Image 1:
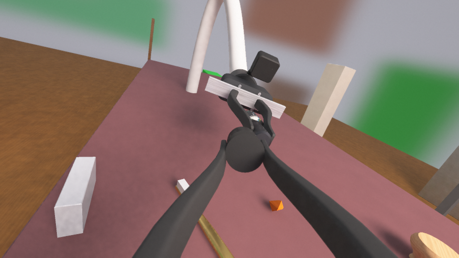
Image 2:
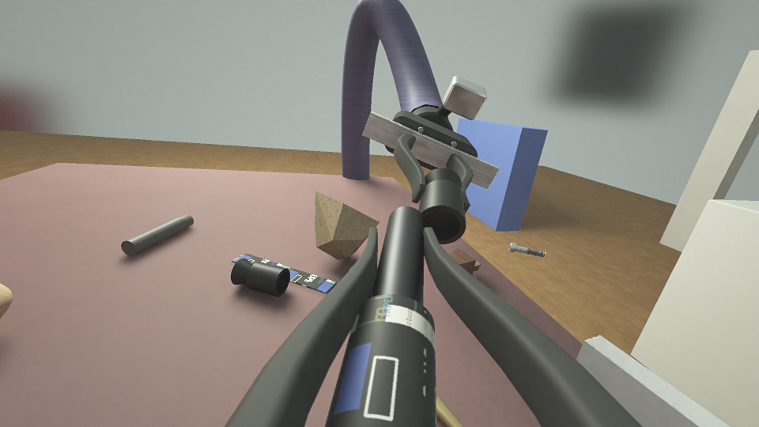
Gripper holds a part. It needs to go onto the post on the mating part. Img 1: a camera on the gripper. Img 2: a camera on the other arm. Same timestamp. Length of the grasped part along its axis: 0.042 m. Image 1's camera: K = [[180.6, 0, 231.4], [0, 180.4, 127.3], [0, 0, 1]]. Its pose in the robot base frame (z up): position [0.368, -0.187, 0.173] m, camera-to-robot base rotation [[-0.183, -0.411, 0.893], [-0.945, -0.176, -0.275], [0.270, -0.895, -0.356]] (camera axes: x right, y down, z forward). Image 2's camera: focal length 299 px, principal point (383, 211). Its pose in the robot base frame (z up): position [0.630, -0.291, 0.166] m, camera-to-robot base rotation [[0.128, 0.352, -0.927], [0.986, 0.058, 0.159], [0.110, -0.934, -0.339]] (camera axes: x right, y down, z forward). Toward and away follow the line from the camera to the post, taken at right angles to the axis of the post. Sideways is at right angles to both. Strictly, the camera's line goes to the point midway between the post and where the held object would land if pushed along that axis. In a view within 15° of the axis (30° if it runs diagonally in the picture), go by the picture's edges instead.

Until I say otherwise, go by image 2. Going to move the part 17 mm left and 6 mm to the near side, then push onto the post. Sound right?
Not yet. Swing the part's rear end 3 degrees left and 5 degrees to the far side, pivoting on its leading end. Then make that move, and slide it straight on.
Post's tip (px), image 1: (262, 141)
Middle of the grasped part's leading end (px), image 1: (241, 141)
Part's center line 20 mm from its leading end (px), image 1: (243, 146)
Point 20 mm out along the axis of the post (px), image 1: (266, 148)
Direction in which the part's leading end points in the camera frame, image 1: [0.01, -0.10, 0.99]
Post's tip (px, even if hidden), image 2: (406, 220)
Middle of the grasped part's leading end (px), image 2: (440, 226)
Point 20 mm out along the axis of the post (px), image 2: (409, 201)
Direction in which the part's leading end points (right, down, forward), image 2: [-0.17, 0.55, -0.81]
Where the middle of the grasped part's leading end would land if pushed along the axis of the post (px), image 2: (441, 231)
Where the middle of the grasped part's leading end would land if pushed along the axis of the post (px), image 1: (241, 139)
